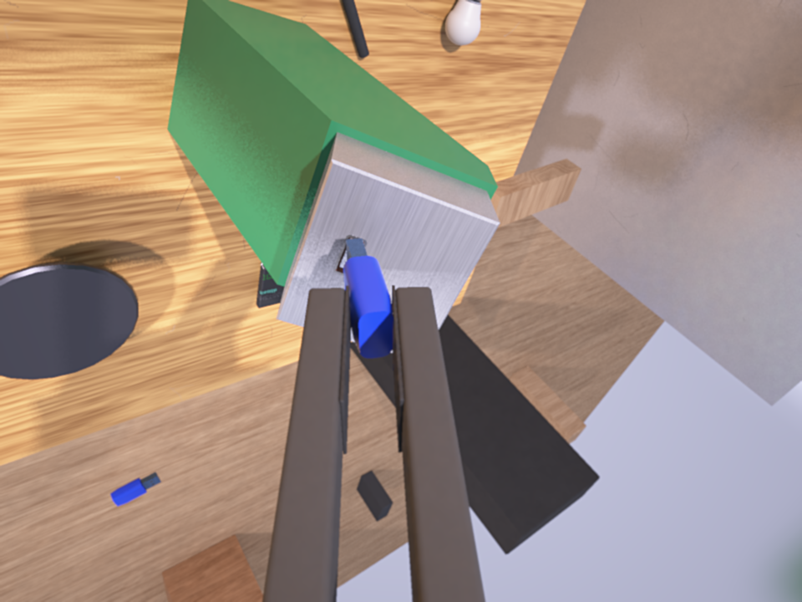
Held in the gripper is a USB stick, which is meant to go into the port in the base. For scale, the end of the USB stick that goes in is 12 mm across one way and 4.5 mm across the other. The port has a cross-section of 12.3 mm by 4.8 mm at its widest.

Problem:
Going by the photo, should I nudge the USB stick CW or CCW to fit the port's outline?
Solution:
Nudge it 21° CW.
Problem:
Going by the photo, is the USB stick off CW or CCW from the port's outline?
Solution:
It's off 21° CCW.
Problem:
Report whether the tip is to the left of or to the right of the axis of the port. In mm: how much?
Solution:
right, 1.4 mm
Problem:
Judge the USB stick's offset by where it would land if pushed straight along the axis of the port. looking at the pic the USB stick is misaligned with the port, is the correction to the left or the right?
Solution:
to the left
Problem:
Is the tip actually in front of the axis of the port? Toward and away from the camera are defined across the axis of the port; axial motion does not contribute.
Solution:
yes
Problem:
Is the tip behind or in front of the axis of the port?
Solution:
in front
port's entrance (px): (349, 256)
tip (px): (354, 257)
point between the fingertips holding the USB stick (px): (370, 310)
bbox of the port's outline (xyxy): [335, 236, 364, 275]
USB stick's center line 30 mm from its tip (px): (373, 324)
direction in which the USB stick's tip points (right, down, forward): [-0.21, -0.58, 0.78]
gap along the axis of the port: 7.4 mm
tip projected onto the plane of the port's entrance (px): (355, 244)
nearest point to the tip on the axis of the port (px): (348, 270)
